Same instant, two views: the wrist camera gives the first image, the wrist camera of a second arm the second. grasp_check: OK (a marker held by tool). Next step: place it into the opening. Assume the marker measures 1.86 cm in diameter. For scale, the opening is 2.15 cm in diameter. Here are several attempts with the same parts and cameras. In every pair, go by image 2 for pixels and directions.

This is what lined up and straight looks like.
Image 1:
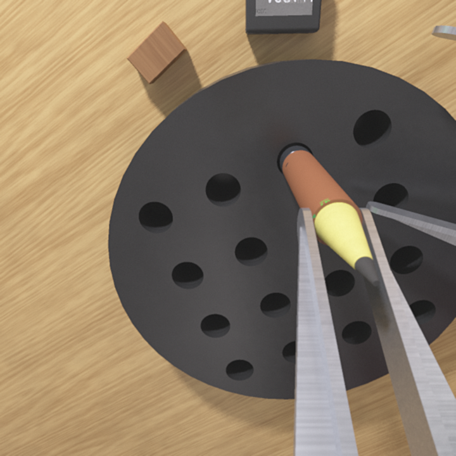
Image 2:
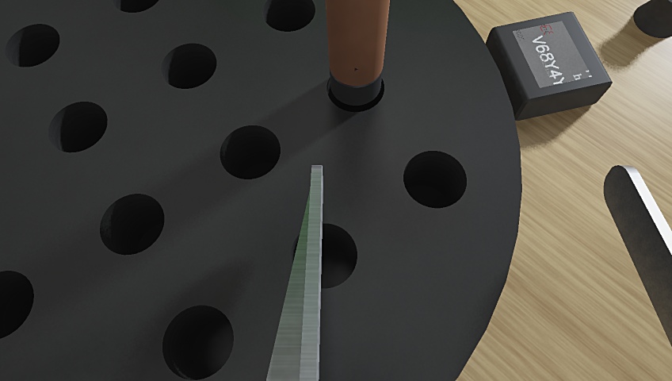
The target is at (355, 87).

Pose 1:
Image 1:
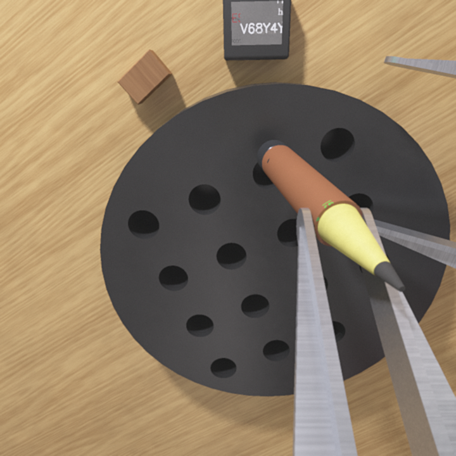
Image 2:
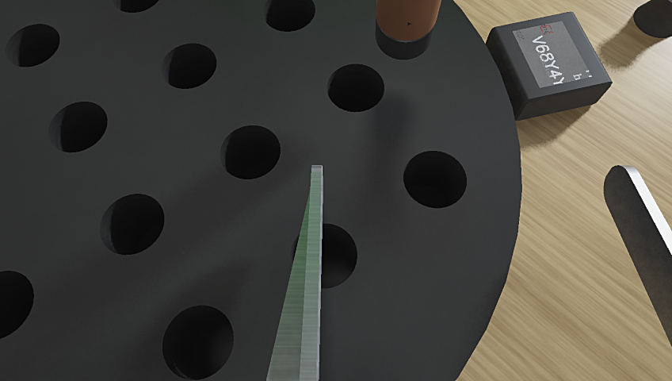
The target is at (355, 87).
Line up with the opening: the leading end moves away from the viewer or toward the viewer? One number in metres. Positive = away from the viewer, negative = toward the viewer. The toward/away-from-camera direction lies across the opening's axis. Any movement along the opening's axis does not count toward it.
-0.0062
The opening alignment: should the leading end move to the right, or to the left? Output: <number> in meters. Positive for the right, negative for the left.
-0.0150
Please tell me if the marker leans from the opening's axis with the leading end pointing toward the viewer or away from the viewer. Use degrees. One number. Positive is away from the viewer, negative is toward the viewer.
10

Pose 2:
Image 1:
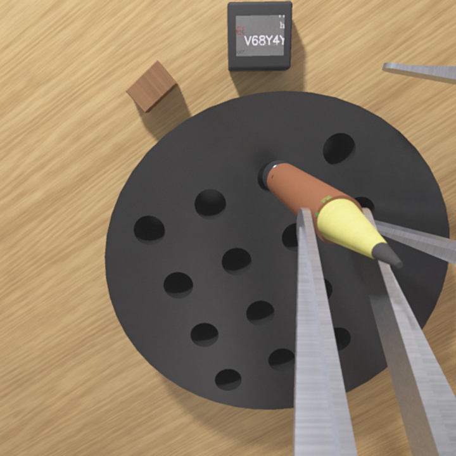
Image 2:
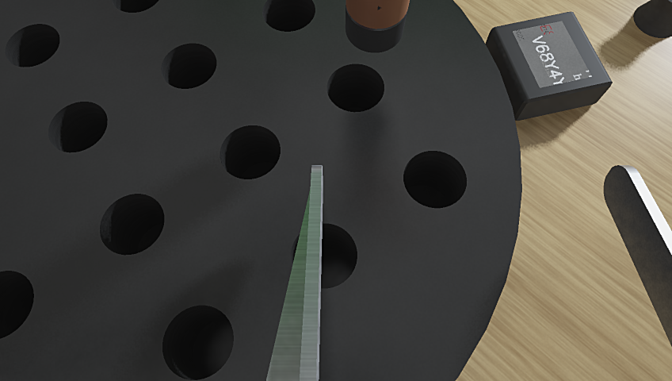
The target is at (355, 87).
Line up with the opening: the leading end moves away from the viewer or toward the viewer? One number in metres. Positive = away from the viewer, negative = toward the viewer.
-0.0034
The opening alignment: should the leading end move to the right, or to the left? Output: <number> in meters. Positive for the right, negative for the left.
-0.0054
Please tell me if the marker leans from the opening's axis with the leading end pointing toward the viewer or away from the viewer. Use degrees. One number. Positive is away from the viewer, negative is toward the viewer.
5

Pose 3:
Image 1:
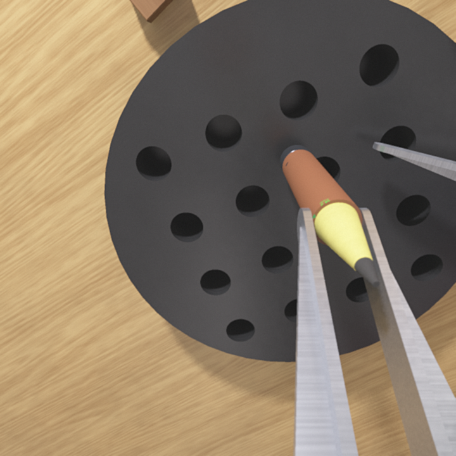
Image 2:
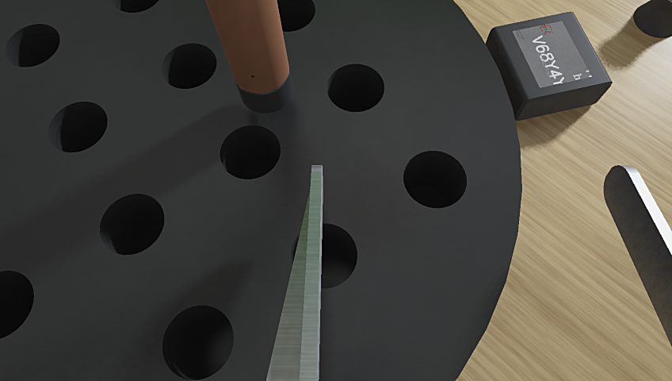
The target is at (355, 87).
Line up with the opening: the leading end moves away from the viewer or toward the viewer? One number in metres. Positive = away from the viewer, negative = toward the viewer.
0.0025
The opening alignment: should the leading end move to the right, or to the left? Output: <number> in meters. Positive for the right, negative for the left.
0.0322
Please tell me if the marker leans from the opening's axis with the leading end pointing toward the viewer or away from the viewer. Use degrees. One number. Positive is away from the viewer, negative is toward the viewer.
0

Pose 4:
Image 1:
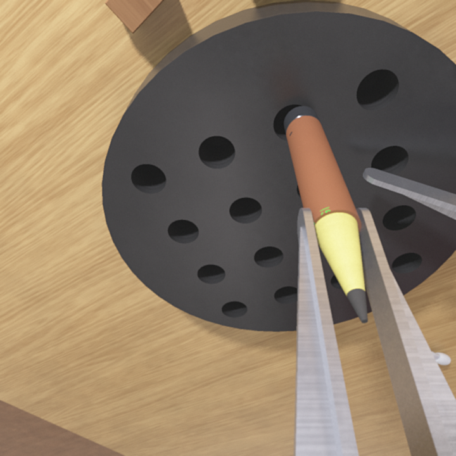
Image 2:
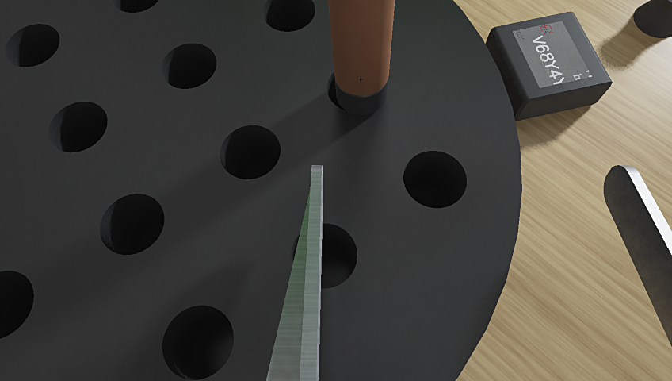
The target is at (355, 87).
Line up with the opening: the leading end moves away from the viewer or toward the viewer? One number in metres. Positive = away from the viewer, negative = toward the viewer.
0.0037
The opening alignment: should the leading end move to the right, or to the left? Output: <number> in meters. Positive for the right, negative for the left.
-0.0023
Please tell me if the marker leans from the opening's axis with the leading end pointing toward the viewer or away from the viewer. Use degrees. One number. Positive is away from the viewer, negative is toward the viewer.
0

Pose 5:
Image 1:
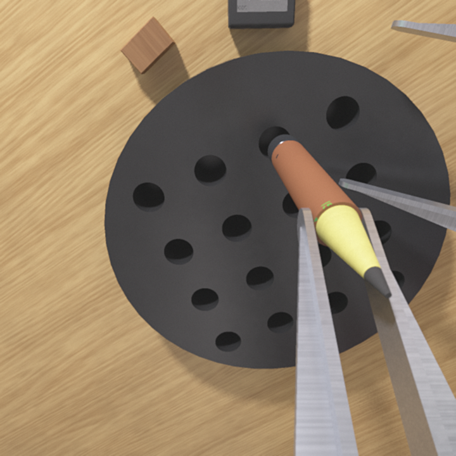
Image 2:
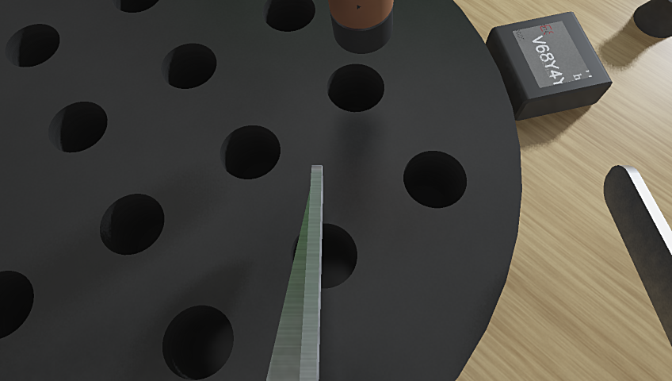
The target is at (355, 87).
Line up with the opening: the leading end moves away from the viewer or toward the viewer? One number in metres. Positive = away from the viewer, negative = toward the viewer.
-0.0004
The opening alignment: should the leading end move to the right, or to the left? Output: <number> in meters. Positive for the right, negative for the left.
-0.0019
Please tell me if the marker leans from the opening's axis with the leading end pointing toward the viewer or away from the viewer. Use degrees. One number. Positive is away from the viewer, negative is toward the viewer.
4
